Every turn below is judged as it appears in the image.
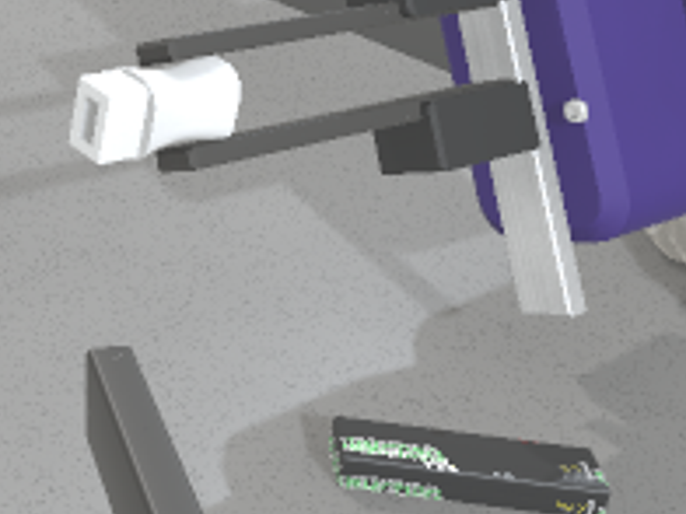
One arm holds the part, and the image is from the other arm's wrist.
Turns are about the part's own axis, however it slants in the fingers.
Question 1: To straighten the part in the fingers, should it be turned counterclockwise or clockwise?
Counterclockwise

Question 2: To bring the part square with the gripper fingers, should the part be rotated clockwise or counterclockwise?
Counterclockwise
